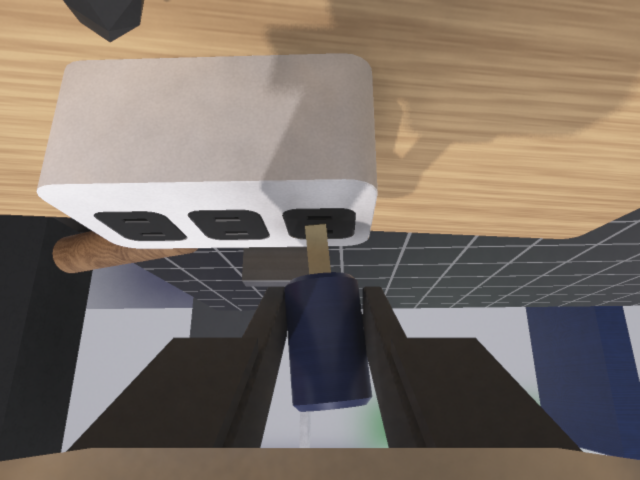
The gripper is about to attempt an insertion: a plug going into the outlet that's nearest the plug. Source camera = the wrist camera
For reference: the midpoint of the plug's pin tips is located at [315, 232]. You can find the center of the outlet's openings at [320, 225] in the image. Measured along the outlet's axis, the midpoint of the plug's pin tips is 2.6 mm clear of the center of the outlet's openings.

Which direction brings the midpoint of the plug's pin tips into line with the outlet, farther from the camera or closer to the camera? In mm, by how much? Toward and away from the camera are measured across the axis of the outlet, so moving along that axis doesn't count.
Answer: farther, 0.9 mm
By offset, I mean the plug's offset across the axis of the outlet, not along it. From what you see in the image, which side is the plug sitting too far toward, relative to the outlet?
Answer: The left
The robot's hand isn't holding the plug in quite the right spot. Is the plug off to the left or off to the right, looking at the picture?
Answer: It's off to the left.
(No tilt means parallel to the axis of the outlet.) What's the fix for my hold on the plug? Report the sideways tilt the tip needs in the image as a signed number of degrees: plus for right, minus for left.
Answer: 5.5°
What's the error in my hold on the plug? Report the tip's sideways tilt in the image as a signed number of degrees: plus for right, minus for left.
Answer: -5.5°
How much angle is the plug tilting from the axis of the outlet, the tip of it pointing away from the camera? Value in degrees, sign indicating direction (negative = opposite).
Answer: 0.3
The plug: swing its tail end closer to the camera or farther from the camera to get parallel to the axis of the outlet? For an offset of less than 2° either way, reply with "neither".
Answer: neither
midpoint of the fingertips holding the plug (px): [324, 311]
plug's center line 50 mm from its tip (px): [332, 399]
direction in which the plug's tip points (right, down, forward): [-0.10, -0.94, 0.32]
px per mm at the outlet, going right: 3.1
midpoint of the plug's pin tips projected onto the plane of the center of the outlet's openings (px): [315, 224]
